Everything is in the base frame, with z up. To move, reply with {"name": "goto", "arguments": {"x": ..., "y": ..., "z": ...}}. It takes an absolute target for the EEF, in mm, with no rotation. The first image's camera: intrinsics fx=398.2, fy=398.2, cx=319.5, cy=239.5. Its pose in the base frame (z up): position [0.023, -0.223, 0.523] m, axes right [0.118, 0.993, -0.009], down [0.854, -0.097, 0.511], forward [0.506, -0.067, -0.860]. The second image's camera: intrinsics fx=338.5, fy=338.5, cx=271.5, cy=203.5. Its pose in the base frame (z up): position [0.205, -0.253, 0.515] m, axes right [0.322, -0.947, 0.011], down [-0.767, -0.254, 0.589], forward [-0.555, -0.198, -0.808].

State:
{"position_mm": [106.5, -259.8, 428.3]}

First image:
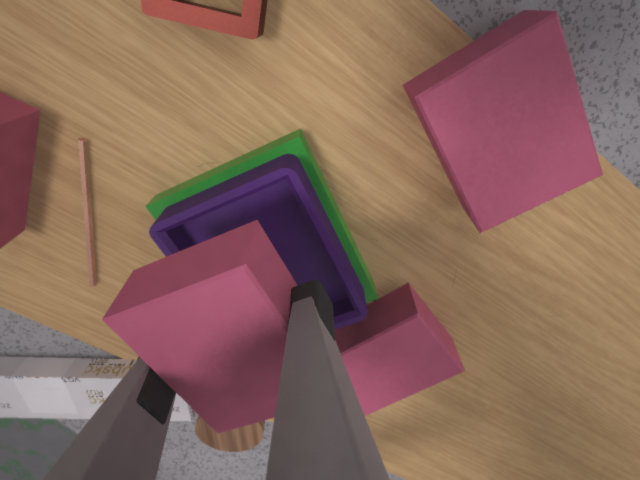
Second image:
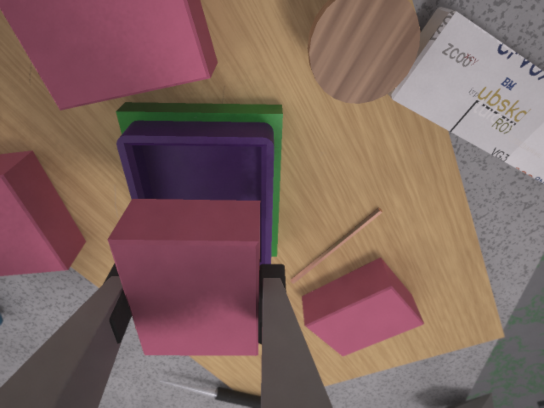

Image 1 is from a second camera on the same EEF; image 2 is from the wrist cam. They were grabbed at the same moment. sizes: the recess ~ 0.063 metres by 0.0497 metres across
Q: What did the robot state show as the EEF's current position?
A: [106.5, -259.8, 428.3]
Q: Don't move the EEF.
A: {"name": "goto", "arguments": {"x": 106.5, "y": -259.8, "z": 428.3}}
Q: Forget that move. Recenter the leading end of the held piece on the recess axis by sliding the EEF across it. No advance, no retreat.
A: {"name": "goto", "arguments": {"x": 110.0, "y": -255.5, "z": 428.3}}
